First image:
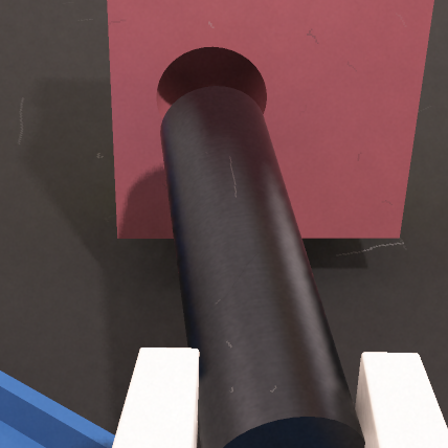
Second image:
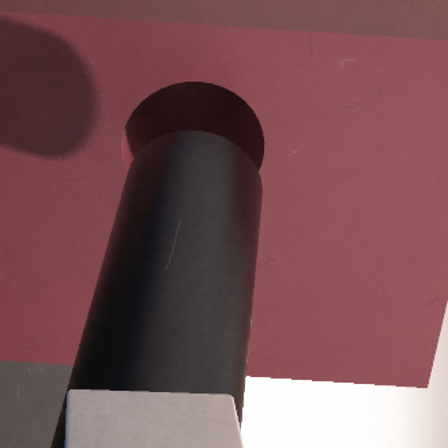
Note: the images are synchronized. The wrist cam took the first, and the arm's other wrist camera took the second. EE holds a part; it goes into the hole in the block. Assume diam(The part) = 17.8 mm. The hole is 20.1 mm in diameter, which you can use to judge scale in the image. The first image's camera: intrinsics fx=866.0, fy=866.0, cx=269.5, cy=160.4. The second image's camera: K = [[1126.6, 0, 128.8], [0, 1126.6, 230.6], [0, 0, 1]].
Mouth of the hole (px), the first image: (211, 98)
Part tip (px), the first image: (213, 131)
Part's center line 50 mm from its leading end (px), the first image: (262, 355)
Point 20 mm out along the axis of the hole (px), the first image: (213, 151)
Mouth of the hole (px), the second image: (192, 148)
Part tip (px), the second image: (193, 190)
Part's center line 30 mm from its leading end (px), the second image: (166, 337)
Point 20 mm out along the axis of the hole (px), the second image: (195, 215)
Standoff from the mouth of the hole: 13 mm
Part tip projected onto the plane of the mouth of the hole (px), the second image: (192, 148)
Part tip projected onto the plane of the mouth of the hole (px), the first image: (212, 99)
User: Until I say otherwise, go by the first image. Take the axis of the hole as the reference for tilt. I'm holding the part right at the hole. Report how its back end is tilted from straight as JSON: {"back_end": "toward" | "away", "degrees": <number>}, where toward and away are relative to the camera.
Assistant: {"back_end": "away", "degrees": 7}
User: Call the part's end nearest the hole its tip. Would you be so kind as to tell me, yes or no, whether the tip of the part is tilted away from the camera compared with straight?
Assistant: No
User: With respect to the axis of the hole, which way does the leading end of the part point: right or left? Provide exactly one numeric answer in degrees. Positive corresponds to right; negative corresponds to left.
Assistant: -6
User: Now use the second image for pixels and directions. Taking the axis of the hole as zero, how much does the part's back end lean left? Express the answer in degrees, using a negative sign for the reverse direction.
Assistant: 7
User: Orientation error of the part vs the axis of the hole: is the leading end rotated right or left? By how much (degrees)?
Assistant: Right, 7 deg
